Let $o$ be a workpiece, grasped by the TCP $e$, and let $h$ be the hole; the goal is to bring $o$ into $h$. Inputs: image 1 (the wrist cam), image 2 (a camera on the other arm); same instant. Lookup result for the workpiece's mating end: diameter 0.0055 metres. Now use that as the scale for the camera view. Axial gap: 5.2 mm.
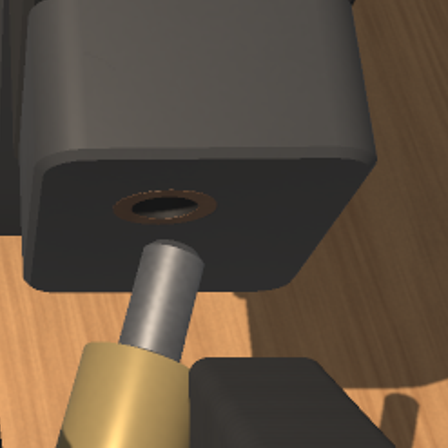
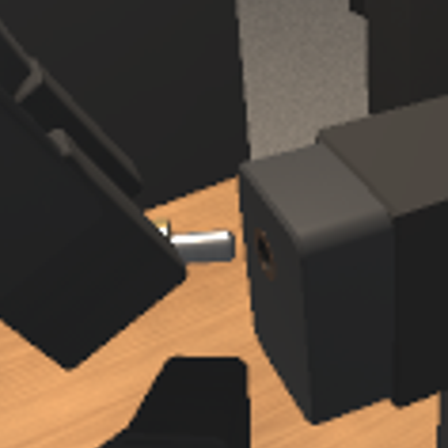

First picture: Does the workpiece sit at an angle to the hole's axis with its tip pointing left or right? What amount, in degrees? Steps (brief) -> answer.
Tip at (176, 248)
10 mm back along its center line: (148, 355)
If it were straight, that would be at (185, 361)
The difference has a component of 37.2 px left
At about 11.68 px/mm, that's 37.2 / 11.68 = 3.2 mm
Its tail end leans asin(3.2 / 10) = 19° that way, so its tip points right
Answer: 19° right

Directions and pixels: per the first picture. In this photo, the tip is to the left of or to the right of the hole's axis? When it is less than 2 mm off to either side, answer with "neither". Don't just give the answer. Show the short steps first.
Tip at (176, 248), hole at (164, 207)
Gap along the axis ≈ 5.2 mm
Pushed straight in, it lands at (171, 193)
Its miss has a component of 7.7 px right
Scale that way ≈ 10.85 px/mm
Offset = 7.7 / 10.85 = 0.7 mm
Answer: neither

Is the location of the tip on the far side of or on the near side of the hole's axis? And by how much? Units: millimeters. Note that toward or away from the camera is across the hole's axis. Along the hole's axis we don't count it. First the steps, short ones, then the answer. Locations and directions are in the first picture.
The first picture: tip at (176, 248), hole at (164, 207)
The second picture: tip at (234, 244), hole at (264, 254)
Let g be the gap along the axis, d the offset away from the first picture's camera, and s the offset to the right in the first picture
s ≈ 0.7 mm
In the first picture it looks 3.7 mm out along the axis: 0.95 g + 0.32 d = 3.7
In the second picture it looks -3.0 mm across the axis (down is positive): 0.87 d + 0.49 s = -3.0
Solving: g = 5.2 mm, d = -3.8 mm
Answer: 3.8 mm to the near side
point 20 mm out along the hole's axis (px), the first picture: (183, 428)
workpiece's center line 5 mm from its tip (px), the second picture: (205, 247)
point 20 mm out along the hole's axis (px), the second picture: (155, 286)
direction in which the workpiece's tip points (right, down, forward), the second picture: [0.99, -0.09, 0.07]
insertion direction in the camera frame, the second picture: [0.91, -0.23, 0.35]
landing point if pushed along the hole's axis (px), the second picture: (263, 236)

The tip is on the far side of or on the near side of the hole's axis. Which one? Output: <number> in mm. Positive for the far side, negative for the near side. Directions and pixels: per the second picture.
-2.5

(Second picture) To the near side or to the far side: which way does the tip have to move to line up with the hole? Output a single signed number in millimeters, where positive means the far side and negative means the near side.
+2.5
